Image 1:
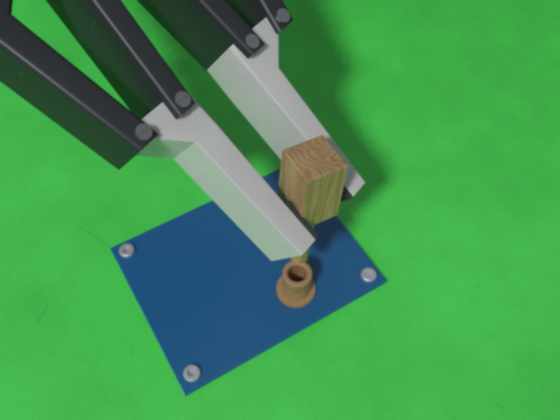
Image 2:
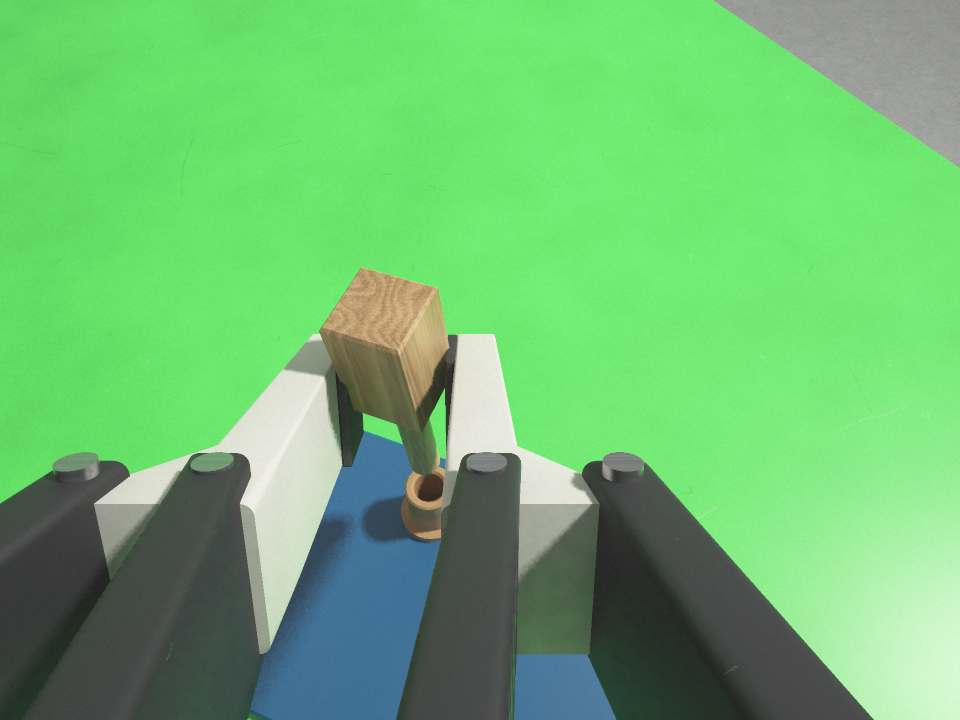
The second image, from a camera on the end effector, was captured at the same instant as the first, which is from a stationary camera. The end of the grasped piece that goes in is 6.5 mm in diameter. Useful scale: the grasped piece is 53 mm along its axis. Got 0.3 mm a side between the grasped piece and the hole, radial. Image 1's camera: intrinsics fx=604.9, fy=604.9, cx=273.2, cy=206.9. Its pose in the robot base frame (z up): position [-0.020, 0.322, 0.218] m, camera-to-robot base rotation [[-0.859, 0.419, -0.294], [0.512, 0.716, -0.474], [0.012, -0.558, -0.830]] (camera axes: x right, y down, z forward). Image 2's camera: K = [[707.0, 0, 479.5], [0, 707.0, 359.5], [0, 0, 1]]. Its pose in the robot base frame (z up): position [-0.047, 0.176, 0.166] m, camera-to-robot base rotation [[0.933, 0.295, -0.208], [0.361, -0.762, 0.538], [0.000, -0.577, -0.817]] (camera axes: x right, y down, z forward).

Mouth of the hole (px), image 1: [297, 272]
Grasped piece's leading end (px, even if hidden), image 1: [299, 256]
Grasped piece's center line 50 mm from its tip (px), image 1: [314, 163]
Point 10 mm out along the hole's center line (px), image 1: [298, 259]
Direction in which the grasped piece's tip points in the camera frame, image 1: [-0.05, 0.61, 0.79]
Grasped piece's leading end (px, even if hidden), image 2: [425, 462]
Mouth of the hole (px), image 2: [429, 486]
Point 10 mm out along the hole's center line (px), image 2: [426, 466]
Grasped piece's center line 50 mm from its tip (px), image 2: [382, 319]
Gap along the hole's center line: 11.8 mm
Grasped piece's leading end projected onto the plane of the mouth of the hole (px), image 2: [428, 486]
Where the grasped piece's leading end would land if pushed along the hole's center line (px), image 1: [297, 272]
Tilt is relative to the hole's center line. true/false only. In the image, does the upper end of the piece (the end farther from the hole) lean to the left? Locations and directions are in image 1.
false
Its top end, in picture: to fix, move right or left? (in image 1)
left
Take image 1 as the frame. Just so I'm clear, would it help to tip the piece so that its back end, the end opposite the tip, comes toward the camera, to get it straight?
Yes
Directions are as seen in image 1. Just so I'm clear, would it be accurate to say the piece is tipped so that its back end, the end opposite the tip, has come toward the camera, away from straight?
No
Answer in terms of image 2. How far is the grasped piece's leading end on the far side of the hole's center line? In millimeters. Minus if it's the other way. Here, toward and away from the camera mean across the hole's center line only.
0.0
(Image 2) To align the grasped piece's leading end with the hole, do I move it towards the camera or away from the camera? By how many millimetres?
0.0 mm
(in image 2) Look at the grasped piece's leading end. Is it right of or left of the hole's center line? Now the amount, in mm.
0.0 mm
